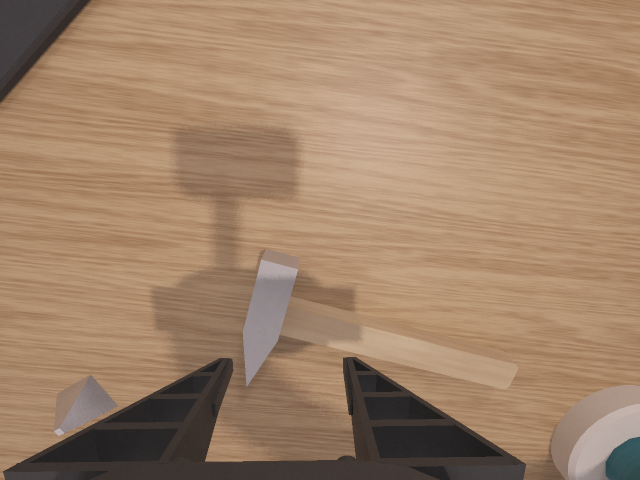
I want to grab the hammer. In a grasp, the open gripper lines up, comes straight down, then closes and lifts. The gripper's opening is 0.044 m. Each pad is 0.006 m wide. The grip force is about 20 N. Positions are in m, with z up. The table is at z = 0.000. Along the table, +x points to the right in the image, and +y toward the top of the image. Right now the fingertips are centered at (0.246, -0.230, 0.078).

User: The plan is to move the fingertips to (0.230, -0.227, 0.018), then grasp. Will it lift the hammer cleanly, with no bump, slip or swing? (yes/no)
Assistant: yes

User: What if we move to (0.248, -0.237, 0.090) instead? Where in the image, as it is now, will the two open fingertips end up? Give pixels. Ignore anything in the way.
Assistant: (231, 399) and (349, 398)

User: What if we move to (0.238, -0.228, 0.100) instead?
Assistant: (195, 398) and (325, 396)

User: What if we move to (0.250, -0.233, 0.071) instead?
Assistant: (246, 360) and (350, 359)
